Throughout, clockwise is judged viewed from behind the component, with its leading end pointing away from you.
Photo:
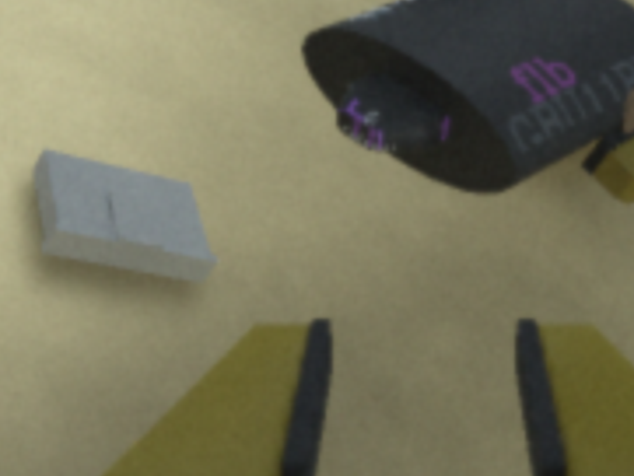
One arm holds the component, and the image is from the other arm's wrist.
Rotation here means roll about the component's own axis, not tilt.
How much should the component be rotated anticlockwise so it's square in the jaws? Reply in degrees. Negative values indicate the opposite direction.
17

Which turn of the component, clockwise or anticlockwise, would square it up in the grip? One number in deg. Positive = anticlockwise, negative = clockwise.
17
